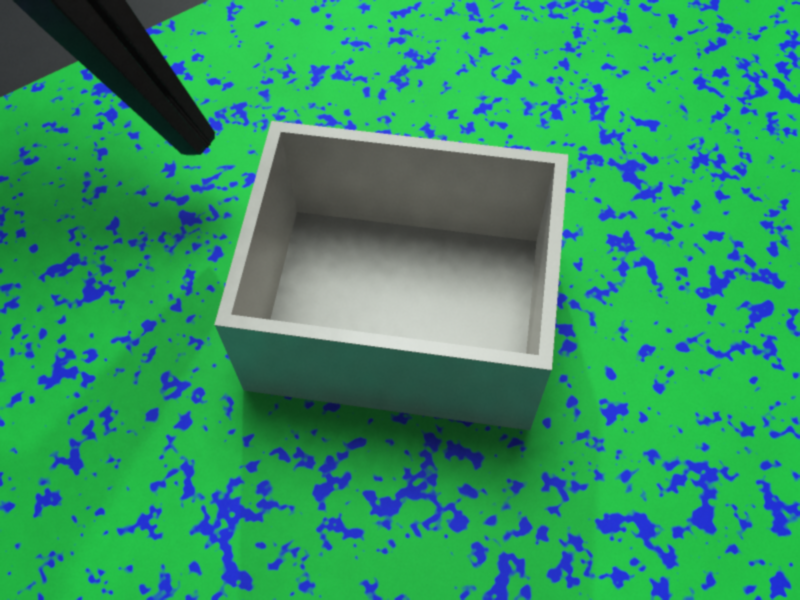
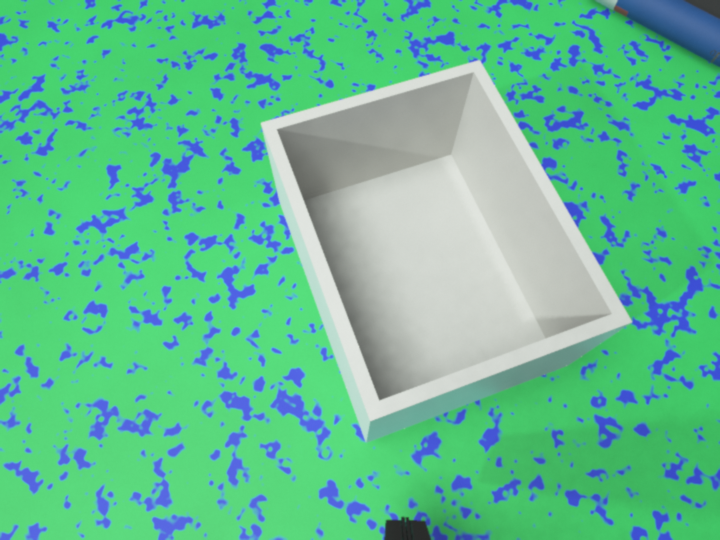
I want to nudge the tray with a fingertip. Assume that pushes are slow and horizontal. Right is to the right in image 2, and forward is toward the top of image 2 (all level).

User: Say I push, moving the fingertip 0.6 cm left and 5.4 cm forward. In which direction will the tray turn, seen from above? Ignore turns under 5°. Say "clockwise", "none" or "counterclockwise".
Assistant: clockwise
